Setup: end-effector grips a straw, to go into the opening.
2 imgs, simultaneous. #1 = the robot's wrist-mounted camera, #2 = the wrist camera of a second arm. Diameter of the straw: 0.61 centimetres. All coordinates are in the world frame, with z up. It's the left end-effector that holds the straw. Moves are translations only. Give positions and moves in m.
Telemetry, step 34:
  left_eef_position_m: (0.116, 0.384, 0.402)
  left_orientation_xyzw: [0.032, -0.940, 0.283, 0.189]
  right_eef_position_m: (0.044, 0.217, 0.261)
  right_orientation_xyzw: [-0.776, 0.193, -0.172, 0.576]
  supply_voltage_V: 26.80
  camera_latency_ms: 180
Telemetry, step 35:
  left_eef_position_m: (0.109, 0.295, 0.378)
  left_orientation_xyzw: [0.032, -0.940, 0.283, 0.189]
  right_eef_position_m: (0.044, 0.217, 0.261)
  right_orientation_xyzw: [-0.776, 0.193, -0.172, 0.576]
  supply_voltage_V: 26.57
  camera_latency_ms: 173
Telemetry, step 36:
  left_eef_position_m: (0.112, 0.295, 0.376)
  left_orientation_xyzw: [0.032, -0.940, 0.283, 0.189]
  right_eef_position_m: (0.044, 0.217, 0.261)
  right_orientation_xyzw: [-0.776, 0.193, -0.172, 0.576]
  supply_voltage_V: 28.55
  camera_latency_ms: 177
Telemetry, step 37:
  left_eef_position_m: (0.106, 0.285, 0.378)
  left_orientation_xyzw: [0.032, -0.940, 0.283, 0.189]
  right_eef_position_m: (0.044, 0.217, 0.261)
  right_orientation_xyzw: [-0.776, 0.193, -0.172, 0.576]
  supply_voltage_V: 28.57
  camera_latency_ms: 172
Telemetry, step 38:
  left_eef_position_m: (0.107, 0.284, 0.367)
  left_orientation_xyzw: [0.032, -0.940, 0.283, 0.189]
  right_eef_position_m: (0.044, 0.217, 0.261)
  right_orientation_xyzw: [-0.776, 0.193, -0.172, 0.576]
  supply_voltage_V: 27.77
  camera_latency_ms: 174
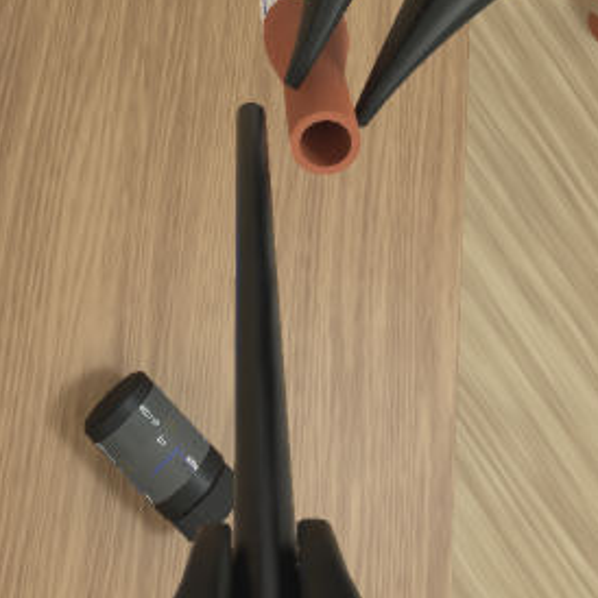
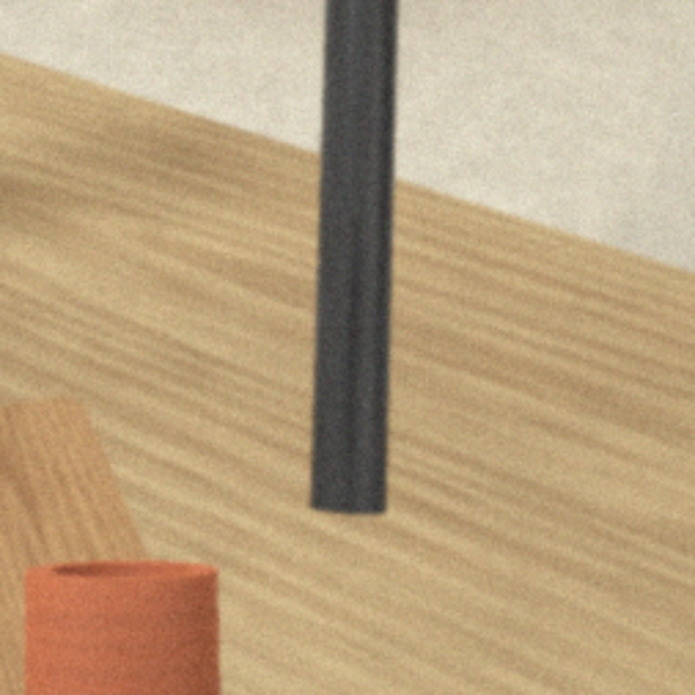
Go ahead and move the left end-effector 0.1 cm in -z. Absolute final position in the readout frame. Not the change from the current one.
(0.107, 0.284, 0.366)
